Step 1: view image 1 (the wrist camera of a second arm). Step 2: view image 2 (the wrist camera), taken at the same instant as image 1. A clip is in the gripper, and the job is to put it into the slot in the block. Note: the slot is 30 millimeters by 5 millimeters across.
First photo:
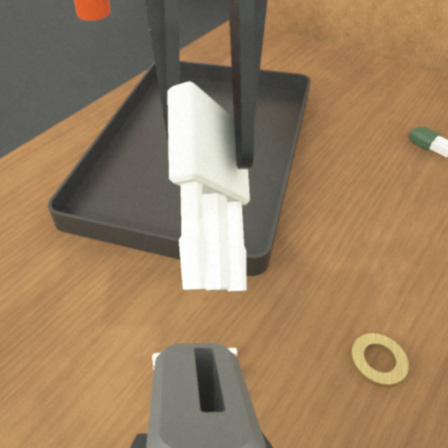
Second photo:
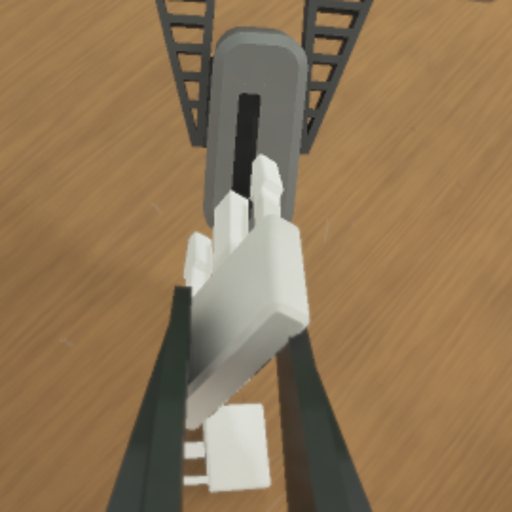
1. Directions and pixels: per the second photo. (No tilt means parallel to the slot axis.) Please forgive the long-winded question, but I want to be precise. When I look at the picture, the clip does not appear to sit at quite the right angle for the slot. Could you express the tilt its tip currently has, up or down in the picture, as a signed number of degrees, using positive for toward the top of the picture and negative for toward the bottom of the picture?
+18°

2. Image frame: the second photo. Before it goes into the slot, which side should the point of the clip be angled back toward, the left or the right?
It should be angled back toward the left.

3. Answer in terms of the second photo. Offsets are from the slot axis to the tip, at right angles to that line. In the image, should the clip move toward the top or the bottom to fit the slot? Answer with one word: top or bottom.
top

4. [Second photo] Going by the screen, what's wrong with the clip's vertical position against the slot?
It's low

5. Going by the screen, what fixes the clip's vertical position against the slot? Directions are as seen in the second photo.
Bring it higher

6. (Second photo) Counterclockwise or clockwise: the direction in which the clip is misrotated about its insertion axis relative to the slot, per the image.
clockwise

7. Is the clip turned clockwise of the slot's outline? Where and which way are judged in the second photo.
Yes.

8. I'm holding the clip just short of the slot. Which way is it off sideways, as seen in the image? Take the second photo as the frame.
Left.

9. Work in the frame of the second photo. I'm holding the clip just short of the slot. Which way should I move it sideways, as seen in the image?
Right.

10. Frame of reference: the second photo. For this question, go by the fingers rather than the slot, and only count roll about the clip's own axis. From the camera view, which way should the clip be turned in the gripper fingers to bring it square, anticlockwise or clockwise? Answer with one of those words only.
anticlockwise

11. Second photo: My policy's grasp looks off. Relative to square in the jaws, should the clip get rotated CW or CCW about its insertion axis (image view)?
CCW

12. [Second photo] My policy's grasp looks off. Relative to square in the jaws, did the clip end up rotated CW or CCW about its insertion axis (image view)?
CW
